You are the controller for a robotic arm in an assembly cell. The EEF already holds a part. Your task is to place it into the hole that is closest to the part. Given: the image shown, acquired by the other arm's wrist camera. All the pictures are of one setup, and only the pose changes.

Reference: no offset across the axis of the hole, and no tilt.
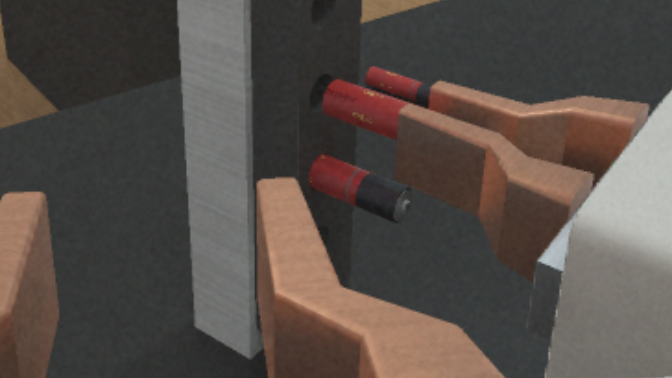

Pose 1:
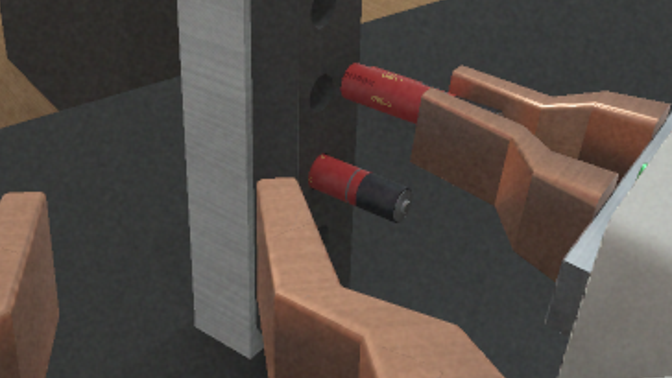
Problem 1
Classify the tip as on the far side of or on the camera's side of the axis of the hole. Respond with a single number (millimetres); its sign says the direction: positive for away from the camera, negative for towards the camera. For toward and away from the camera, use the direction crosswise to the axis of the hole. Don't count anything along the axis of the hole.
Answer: 1.3

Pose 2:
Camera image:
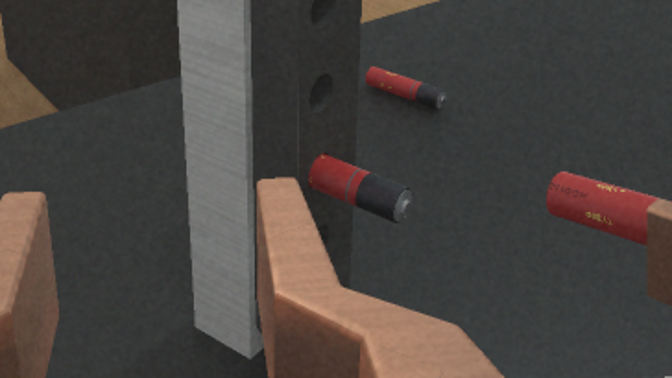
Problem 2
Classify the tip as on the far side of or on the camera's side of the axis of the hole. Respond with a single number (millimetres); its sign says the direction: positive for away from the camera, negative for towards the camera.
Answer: -3.1
